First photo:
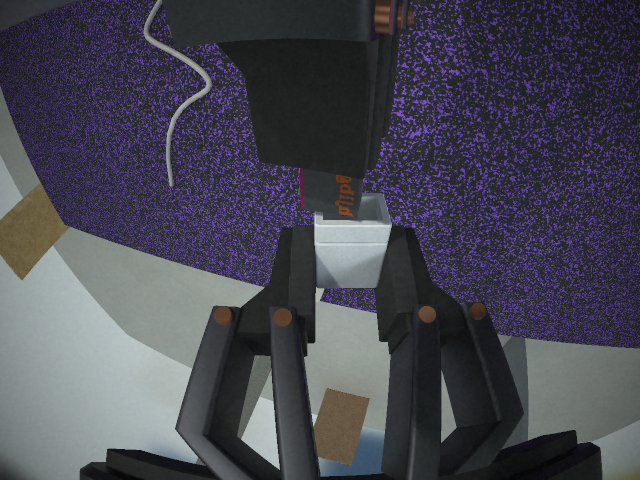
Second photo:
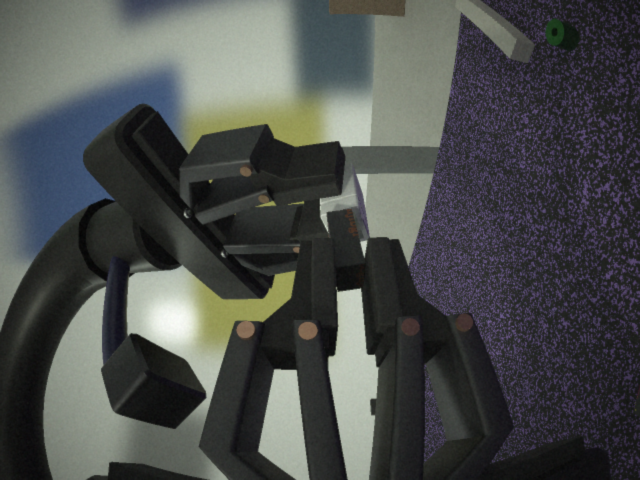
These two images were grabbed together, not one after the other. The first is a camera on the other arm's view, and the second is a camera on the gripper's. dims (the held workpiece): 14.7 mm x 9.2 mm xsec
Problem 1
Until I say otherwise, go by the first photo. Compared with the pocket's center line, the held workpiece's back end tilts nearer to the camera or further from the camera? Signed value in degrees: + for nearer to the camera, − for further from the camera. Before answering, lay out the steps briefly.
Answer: If it were straight, the held workpiece would be seen about 52° from end-on
It's seen about 58° from end-on
Its back end leans 58 - 52 = 6° further from the camera, so its tip points nearer to the camera
Final answer: -6

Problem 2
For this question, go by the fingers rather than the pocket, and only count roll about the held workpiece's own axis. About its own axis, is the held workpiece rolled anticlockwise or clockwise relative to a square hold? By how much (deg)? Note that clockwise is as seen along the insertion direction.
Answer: 4° anticlockwise

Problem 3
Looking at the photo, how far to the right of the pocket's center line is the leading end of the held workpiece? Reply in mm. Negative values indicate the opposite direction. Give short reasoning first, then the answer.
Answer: Tip at (332, 204), pocket at (351, 207)
Gap along the axis ≈ 2.0 mm
Pushed straight in, it lands at (332, 210)
Its miss has a component of 19.6 px to the left
Scale that way ≈ 3.63 px/mm
Offset = 19.6 / 3.63 = 5.4 mm
Final answer: -5.4

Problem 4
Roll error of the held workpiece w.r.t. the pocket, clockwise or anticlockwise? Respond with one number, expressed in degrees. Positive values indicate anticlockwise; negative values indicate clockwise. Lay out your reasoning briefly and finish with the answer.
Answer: Across its tip, its midline runs from (306, 201) to (359, 208)
Matched to the pocket, that would run from (305, 204) to (359, 204)
So it's rolled about 15° clockwise
Final answer: -15

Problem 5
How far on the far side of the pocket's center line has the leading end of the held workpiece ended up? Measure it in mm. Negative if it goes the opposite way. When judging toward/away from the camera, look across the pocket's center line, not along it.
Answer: -1.7

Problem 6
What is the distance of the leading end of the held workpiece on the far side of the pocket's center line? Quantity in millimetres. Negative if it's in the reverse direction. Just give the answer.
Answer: -1.7
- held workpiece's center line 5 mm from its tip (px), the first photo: (332, 188)
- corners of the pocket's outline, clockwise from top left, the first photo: (322, 196), (377, 196), (383, 220), (322, 220)
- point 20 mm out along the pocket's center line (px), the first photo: (357, 142)
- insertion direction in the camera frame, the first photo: [0.00, 0.71, 0.71]
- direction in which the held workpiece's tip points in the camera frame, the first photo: [0.00, 0.78, 0.63]
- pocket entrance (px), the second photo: (346, 228)
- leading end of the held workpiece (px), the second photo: (339, 224)
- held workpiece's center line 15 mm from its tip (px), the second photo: (346, 254)
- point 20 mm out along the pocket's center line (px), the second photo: (350, 271)
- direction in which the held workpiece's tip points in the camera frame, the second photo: [-0.10, -0.74, 0.66]
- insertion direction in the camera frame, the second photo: [-0.01, -0.77, 0.64]
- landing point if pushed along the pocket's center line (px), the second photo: (339, 220)
